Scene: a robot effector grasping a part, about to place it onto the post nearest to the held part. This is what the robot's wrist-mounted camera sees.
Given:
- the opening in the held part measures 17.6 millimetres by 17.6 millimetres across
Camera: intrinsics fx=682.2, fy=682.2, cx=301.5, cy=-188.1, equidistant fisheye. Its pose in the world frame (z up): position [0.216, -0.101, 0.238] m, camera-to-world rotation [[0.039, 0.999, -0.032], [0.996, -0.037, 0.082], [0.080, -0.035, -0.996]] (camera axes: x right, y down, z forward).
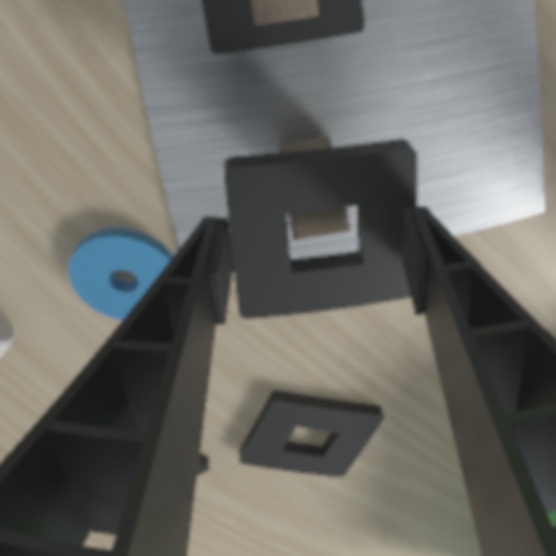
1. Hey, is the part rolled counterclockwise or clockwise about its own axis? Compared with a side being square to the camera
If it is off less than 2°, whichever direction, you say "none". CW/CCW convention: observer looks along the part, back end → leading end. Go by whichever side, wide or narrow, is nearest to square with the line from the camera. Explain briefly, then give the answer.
Across its leading end, its midline runs from [230, 235] to [410, 214]
Square to the camera, that would run from [234, 251] to [407, 198]
So it's rolled about 13° clockwise
Final answer: Clockwise
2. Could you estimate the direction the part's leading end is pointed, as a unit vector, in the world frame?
[0.04, -0.06, -1.00]
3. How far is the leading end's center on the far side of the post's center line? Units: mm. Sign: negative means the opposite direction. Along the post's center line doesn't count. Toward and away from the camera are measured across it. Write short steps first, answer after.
Leading end at [321, 226], post at [318, 215]
Gap along the axis ≈ 12.1 mm
Pushed straight on, it lands at [316, 203]
Its miss has a component of 12.7 px toward the camera
Scale that way ≈ 3.08 px/mm
Offset = 12.7 / 3.08 = 4.1 mm
Final answer: -4.1
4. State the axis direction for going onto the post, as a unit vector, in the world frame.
[0.00, 0.00, -1.00]
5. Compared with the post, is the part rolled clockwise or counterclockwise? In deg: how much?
Clockwise, 5°
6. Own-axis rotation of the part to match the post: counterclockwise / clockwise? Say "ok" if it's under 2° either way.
Counterclockwise
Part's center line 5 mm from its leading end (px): [325, 236]
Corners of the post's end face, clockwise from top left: [290, 199], [340, 191], [346, 230], [297, 238]
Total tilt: 4°
